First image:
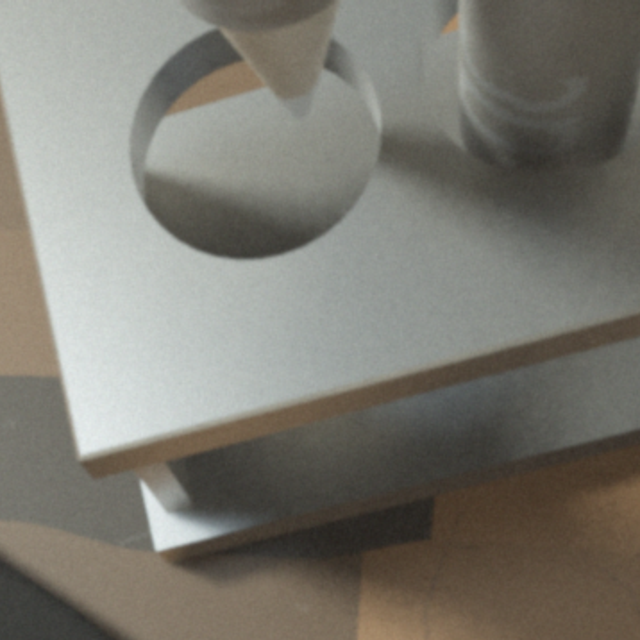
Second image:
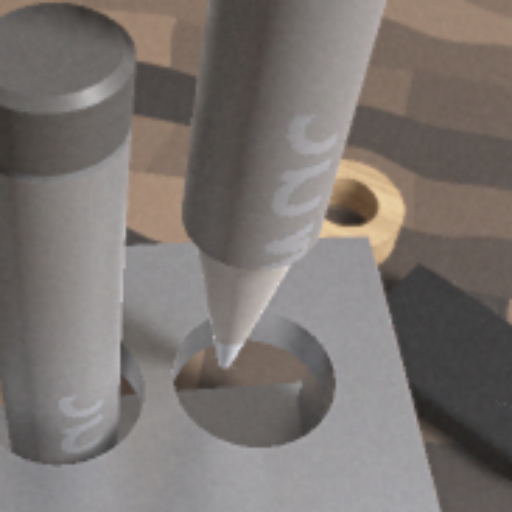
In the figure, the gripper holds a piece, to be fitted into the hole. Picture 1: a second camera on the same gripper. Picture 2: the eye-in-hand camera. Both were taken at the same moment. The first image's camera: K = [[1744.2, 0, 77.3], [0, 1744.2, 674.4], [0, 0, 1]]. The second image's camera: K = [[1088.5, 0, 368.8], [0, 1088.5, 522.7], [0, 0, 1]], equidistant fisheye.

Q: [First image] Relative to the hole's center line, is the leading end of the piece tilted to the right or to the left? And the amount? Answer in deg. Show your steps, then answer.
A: Leading end at [300, 111]
10 mm back along its center line: [288, 53]
If it were straight, that would be at [288, 53]
The difference has a component of 0.0 px to the right
At about 13.45 px/mm, that's 0.0 / 13.45 = 0.0 mm
Its tail end leans asin(0.0 / 10) = 0° that way
Answer: 0°
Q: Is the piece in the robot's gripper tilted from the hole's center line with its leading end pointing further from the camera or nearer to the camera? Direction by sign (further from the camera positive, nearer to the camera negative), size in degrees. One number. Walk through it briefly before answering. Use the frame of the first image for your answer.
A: Leading end at [300, 111]
10 mm back along its center line: [288, 53]
If it were straight, that would be at [288, 53]
The difference has a component of 0.0 px further from the camera
At about 12.3 px/mm, that's 0.0 / 12.3 = 0.0 mm
Its tail end leans asin(0.0 / 10) = 0° that way
Answer: 0
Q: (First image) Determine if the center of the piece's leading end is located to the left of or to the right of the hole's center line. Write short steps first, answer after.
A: Leading end at [300, 111], hole at [253, 138]
Gap along the axis ≈ 3.0 mm
Pushed straight in, it lands at [303, 127]
Its miss has a component of 51.3 px to the right
Scale that way ≈ 12.21 px/mm
Offset = 51.3 / 12.21 = 4.2 mm
Answer: Right
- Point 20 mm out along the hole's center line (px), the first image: [222, 22]
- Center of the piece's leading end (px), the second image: [224, 363]
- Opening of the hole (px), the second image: [254, 376]
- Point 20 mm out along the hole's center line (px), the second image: [276, 280]
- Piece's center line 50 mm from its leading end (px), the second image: [284, 56]
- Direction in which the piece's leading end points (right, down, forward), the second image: [-0.21, 0.43, 0.88]
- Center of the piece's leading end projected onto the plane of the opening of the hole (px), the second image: [222, 376]
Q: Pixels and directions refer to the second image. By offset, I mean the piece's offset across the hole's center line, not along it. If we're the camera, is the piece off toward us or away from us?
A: toward us
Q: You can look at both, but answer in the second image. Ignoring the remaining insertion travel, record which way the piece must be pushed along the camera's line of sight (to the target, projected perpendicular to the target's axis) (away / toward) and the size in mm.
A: Away, 1.0 mm
